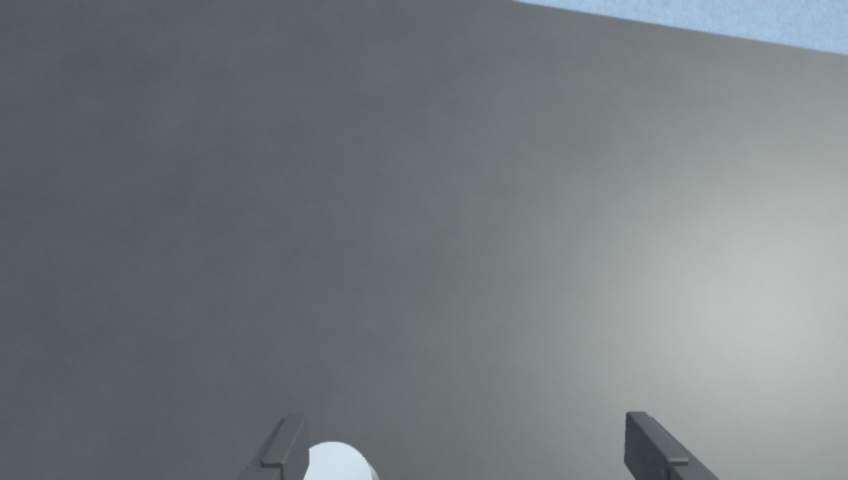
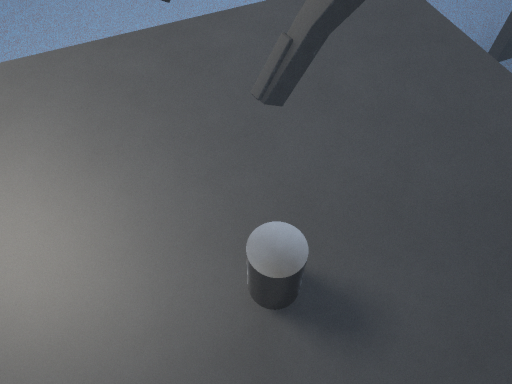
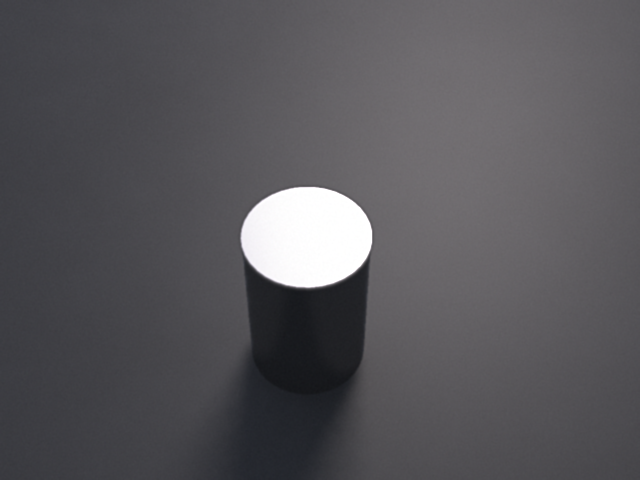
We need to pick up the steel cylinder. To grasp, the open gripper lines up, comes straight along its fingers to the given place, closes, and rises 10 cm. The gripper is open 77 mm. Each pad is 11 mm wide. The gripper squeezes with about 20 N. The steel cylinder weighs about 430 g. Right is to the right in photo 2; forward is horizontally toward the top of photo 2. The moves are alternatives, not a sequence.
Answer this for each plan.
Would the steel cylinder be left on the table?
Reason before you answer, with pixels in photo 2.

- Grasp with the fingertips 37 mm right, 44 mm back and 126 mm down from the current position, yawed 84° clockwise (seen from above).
Open fingertips: (235, 312) and (326, 231)
Their height above the table: 38 mm
Way in: clear.
The fingers overlap it by 20 mm from their tips.
Width at the pads: 34 mm
Once gripped, the pads press on it about 5° from head-on.
Weight: about 430 g
Center of mass: (275, 267)
The pads can hold that.
Answer: No.

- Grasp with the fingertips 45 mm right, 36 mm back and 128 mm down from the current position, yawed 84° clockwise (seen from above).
Open fingertips: (249, 301) and (337, 222)
Their height above the table: 36 mm
Way in: clear.
The fingers overlap it by 21 mm from their tips.
Width at the pads: 34 mm
Once gripped, the pads press on it about 10° from head-on.
Weight: about 430 g
Center of mass: (275, 267)
The pads can hold that.
Answer: No.
